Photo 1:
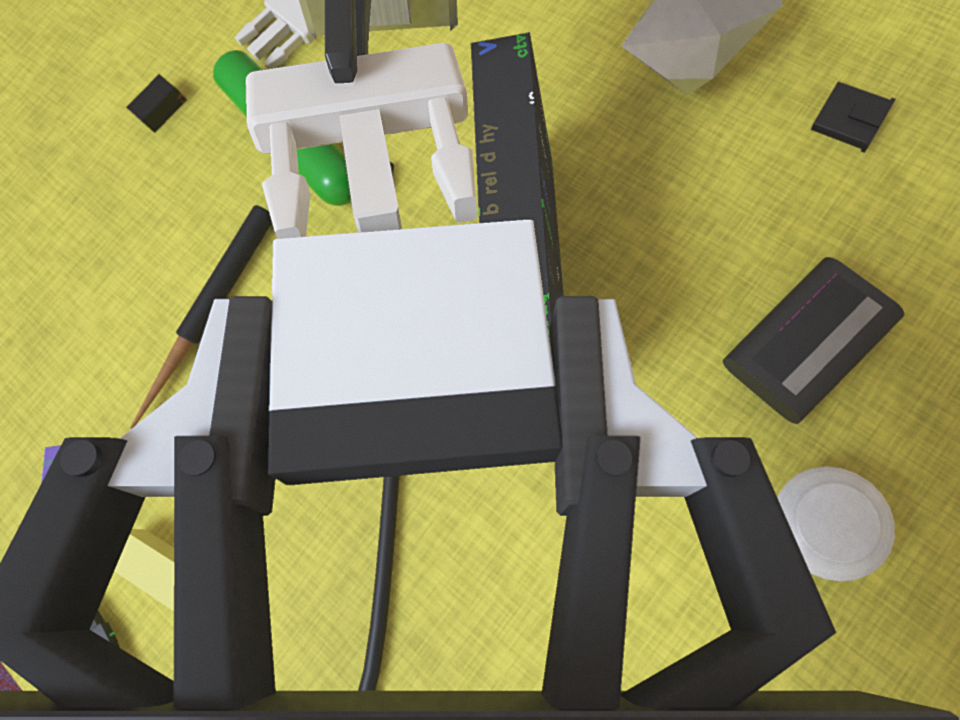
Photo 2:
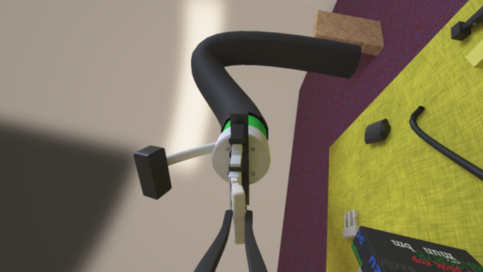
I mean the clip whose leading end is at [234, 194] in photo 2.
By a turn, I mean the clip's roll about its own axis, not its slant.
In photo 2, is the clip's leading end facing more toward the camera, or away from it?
Away
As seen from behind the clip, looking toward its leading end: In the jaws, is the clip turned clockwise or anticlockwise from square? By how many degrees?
Anticlockwise, 1 degree
